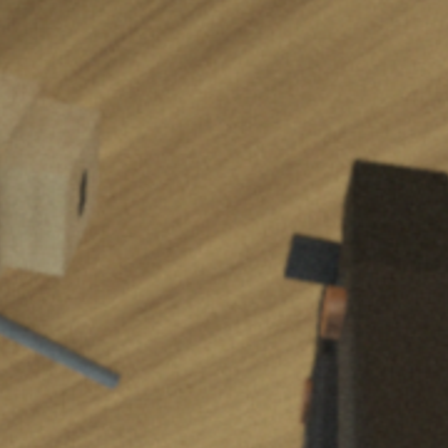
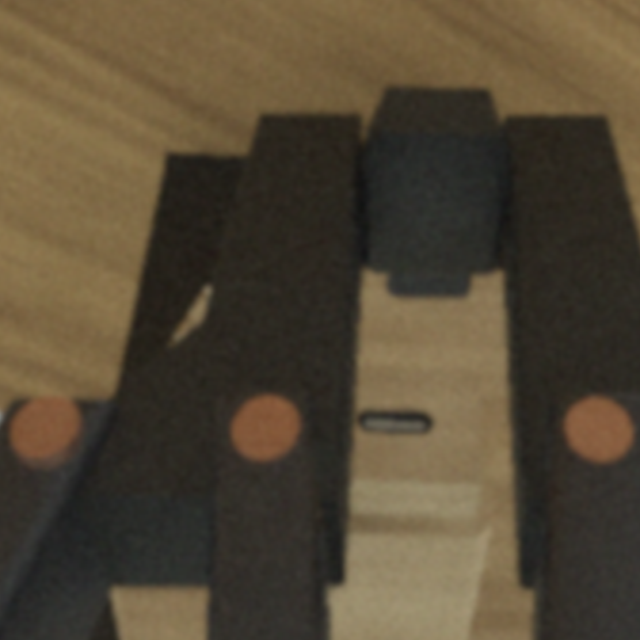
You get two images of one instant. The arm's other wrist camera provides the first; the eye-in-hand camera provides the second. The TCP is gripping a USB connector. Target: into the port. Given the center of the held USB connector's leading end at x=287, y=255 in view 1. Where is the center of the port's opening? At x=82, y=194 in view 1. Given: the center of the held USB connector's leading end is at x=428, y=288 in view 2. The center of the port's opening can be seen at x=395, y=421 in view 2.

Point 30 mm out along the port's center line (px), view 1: x=303, y=241
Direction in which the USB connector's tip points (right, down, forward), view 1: [-0.97, -0.21, -0.09]
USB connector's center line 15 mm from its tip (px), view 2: x=433, y=192
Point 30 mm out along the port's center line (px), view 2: x=410, y=265
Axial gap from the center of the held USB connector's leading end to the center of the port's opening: 28.4 mm
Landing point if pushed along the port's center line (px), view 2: x=411, y=434
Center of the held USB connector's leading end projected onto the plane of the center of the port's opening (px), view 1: x=78, y=211
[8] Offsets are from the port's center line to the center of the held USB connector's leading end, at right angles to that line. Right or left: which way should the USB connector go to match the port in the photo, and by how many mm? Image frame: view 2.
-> Left, 1.9 mm
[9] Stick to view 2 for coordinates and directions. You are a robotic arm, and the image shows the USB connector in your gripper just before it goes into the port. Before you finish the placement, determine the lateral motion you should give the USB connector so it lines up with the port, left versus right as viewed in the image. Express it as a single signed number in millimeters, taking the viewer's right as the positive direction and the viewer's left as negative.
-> -1.9 mm
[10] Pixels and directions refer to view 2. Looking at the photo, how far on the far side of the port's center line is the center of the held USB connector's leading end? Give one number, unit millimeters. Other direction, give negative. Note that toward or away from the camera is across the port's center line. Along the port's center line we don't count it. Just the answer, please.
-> -1.3
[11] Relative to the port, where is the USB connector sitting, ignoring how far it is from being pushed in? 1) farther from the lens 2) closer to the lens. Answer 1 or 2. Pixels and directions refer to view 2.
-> 2
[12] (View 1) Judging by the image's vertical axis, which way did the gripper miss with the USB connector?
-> Down
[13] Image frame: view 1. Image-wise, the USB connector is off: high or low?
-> Low
